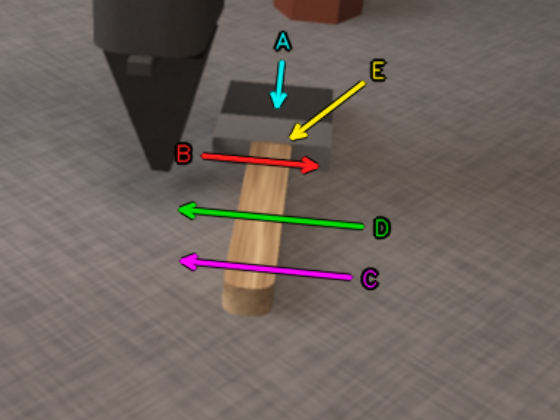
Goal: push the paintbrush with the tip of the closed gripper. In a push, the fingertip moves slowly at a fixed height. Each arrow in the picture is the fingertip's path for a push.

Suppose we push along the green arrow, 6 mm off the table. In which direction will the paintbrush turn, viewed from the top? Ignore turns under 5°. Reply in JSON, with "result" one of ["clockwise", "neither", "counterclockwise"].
{"result": "clockwise"}
